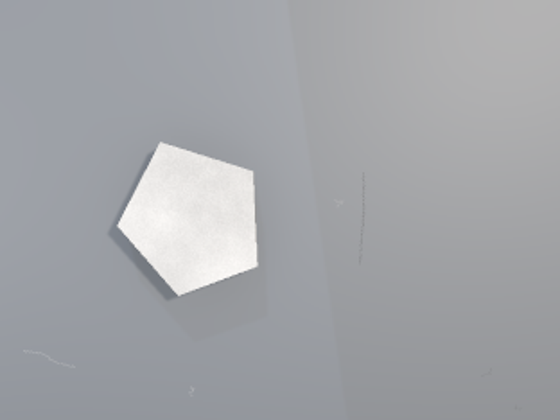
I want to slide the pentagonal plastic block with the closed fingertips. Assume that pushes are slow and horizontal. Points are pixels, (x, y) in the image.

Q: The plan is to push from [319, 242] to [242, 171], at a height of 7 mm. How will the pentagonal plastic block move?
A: It slides, and turns counterclockwise by about 20° (seen from above).
